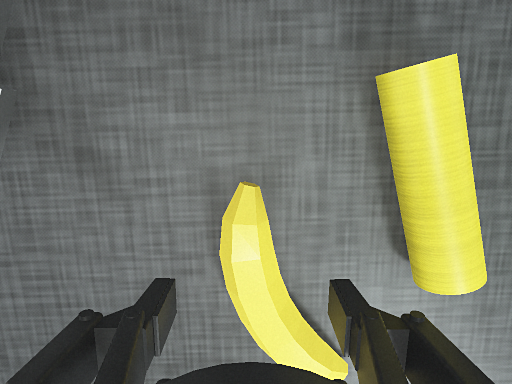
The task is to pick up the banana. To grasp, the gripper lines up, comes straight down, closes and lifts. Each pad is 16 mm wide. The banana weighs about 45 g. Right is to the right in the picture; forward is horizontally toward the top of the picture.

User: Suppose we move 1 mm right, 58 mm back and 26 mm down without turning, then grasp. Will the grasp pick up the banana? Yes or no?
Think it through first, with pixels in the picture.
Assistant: Open fingertips: (194, 369) and (315, 370)
Their height above the table: 13 mm
Way in: a finger hits the banana at (319, 368).
Answer: No

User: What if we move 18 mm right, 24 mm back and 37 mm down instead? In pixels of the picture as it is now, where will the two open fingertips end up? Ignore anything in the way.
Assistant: (227, 300) and (345, 300)
